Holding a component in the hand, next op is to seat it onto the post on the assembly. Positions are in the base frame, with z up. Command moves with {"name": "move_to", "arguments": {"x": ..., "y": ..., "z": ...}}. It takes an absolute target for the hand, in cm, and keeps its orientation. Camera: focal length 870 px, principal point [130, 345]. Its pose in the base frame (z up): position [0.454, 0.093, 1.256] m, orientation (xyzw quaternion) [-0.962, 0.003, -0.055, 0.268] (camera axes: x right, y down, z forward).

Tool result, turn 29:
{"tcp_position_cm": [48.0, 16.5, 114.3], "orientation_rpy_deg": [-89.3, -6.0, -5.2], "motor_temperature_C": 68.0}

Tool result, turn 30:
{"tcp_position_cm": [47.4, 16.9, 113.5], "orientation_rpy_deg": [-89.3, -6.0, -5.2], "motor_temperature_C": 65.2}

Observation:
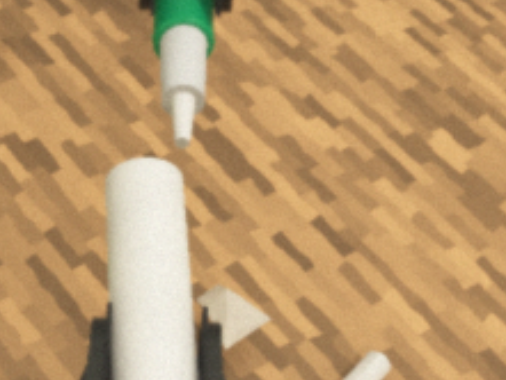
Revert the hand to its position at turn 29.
{"name": "move_to", "arguments": {"x": 48.0, "y": 16.5, "z": 114.3}}
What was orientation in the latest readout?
[-89.3, -6.0, -5.2]
